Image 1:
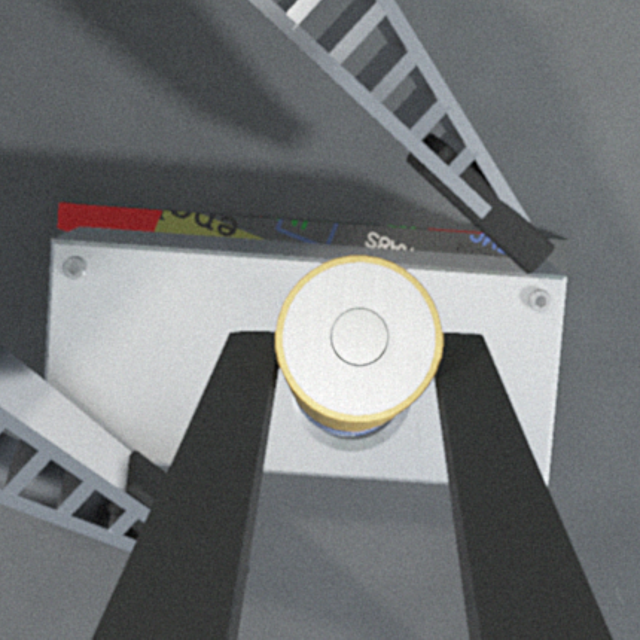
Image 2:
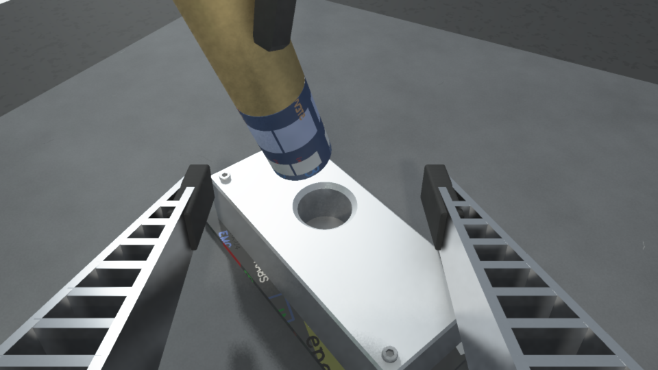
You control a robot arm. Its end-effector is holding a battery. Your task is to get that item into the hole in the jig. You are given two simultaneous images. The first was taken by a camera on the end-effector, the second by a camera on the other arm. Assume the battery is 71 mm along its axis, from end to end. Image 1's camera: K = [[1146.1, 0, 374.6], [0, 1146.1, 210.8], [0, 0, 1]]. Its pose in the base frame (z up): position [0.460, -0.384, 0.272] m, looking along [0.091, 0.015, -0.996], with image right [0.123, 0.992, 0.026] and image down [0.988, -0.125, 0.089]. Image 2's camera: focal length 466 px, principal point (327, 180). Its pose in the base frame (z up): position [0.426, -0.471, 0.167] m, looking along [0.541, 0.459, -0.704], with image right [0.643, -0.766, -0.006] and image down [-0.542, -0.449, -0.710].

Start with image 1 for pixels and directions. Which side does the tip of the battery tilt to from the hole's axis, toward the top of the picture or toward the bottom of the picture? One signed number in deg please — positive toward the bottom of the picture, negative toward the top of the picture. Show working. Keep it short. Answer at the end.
Tip at (348, 378)
50 mm back along its center line: (355, 352)
If it were straight, that would be at (349, 461)
The difference has a component of 104.5 px toward the top of the picture
At about 6.95 px/mm, that's 104.5 / 6.95 = 15.0 mm
Its back end leans asin(15.0 / 50) = 17° that way, so its tip points toward the bottom of the picture
=> 17

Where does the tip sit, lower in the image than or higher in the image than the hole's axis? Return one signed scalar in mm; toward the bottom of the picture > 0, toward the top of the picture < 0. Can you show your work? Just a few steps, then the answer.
Tip at (348, 378), hole at (352, 392)
Gap along the axis ≈ 33.7 mm
Pushed straight in, it lands at (347, 341)
Its miss has a component of 51.5 px toward the top of the picture
Scale that way ≈ 4.6 px/mm
Offset = 51.5 / 4.6 = 11.2 mm
=> -11.2

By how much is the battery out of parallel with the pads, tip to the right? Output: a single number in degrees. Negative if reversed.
-1

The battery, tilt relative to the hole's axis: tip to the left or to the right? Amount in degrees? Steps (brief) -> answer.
Tip at (348, 378)
50 mm back along its center line: (355, 352)
If it were straight, that would be at (349, 461)
The difference has a component of 6.4 px to the right
At about 7.08 px/mm, that's 6.4 / 7.08 = 0.9 mm
Its back end leans asin(0.9 / 50) = 1° that way, so its tip points to the left
=> 1° left
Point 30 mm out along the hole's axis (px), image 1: (353, 432)
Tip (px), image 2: (301, 155)
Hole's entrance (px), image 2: (324, 204)
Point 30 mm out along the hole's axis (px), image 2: (324, 147)
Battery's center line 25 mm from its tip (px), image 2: (276, 104)
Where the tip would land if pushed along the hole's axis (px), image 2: (305, 221)
